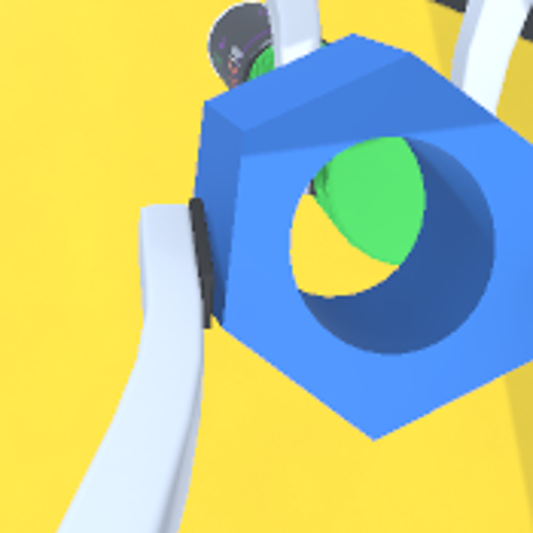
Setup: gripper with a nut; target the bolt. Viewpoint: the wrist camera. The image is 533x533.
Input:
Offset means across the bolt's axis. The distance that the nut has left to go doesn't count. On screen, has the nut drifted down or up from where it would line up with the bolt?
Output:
Up
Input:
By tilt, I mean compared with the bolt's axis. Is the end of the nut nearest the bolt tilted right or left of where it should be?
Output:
left
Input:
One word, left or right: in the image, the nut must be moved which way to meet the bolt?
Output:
right
